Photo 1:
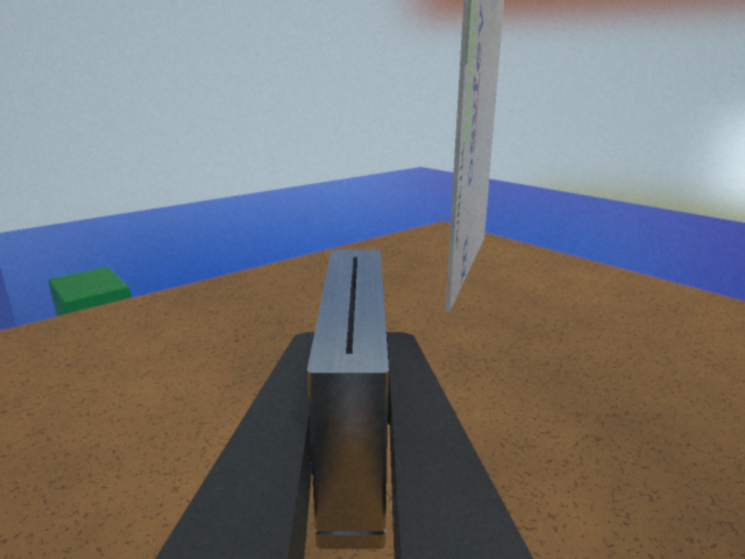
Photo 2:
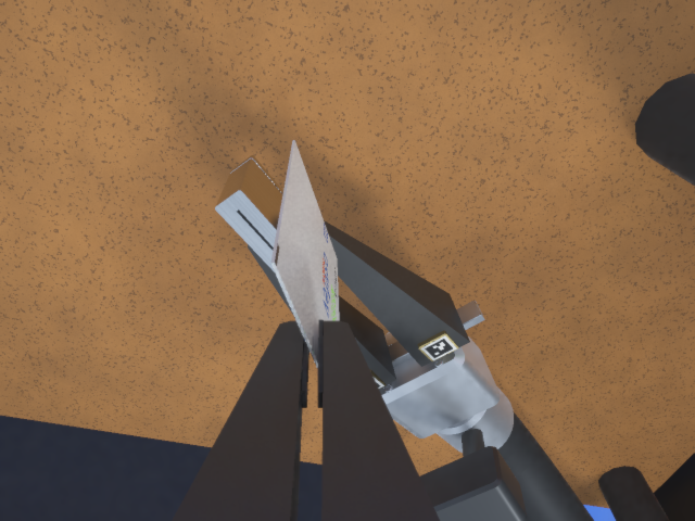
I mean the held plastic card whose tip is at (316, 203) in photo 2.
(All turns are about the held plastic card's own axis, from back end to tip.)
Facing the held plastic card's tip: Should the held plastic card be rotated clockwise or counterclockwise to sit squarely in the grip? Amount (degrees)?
17° counterclockwise
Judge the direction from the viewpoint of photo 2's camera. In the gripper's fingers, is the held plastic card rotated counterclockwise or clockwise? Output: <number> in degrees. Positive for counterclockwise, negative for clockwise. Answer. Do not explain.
17
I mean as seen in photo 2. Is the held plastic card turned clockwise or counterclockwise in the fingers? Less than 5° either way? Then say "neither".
Counterclockwise
